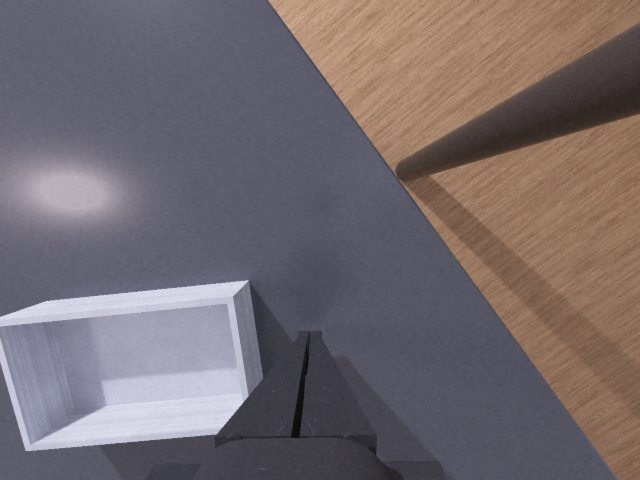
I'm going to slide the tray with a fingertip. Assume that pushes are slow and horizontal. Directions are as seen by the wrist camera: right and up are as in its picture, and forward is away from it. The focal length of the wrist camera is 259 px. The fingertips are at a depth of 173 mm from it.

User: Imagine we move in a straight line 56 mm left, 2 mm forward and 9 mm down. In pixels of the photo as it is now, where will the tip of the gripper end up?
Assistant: (227, 348)

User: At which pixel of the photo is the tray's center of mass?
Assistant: (148, 356)

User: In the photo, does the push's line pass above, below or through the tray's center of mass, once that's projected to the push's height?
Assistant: Through it

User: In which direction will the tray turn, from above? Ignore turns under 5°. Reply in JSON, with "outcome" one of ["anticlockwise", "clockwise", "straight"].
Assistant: {"outcome": "straight"}

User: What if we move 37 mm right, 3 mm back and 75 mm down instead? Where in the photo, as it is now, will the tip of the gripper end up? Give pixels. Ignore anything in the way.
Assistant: (366, 452)
